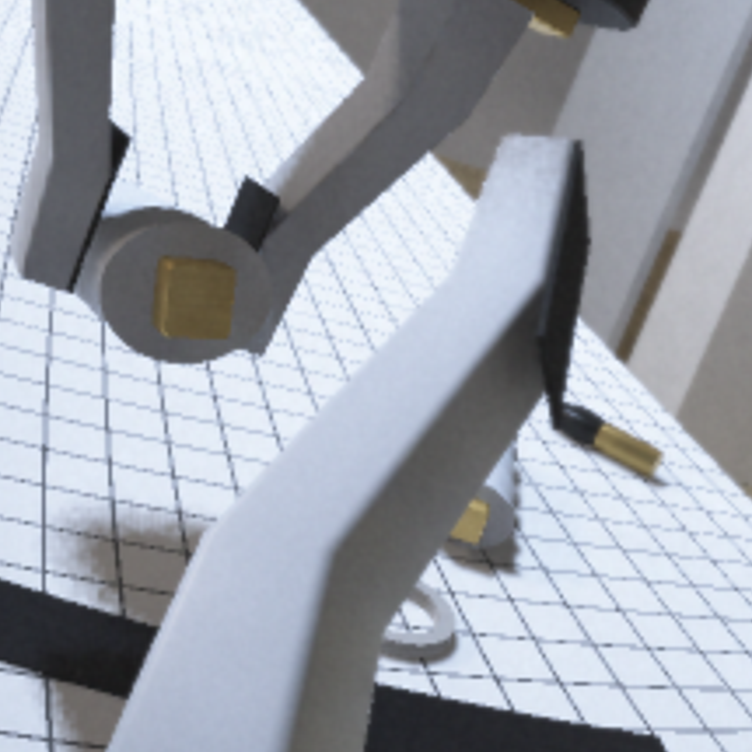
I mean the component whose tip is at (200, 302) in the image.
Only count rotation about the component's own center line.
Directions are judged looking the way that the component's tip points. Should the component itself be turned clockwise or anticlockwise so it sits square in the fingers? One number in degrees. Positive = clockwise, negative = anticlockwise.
-14
